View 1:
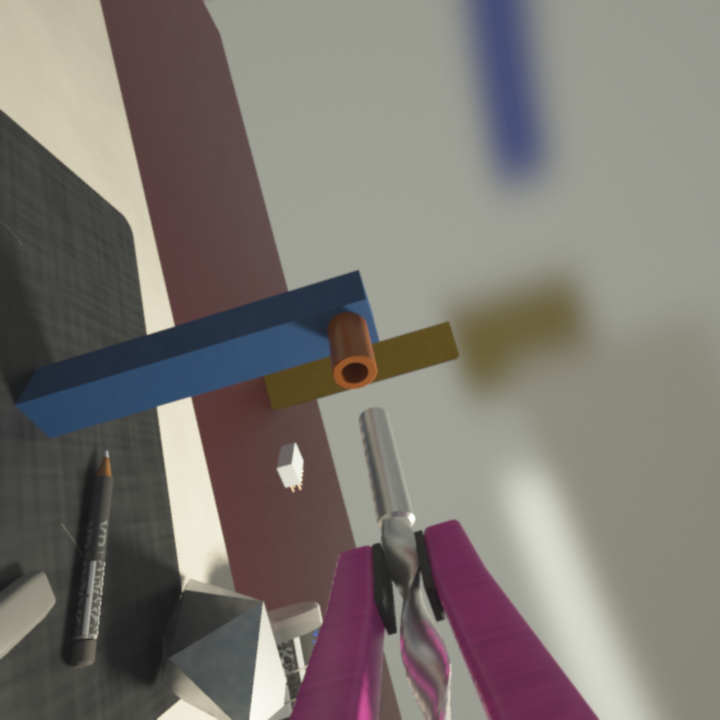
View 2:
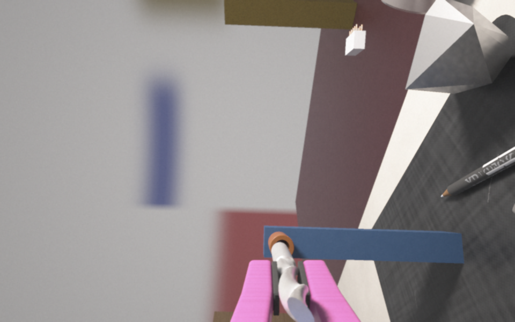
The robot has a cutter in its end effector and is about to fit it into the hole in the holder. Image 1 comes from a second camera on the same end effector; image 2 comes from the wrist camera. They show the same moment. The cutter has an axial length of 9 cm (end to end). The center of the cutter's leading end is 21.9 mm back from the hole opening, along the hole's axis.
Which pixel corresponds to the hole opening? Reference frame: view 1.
[354, 373]
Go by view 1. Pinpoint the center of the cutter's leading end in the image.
[373, 416]
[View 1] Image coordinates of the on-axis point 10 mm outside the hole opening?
[358, 392]
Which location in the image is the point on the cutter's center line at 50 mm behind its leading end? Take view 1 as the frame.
[404, 560]
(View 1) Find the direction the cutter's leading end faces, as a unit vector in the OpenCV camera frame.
[-0.13, -0.59, 0.79]
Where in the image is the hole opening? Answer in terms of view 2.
[282, 247]
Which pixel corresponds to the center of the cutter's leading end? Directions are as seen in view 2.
[279, 250]
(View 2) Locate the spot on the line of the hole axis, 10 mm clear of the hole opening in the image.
[283, 249]
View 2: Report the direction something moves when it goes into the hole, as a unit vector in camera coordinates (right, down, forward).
[-0.02, 0.18, 0.98]
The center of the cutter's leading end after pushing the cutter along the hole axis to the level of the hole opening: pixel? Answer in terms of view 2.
[277, 245]
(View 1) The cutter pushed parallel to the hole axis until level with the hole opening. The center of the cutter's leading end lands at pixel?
[364, 372]
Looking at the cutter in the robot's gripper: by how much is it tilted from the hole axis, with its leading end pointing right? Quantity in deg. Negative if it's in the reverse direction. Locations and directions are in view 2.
1
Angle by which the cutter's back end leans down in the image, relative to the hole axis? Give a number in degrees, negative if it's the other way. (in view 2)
2
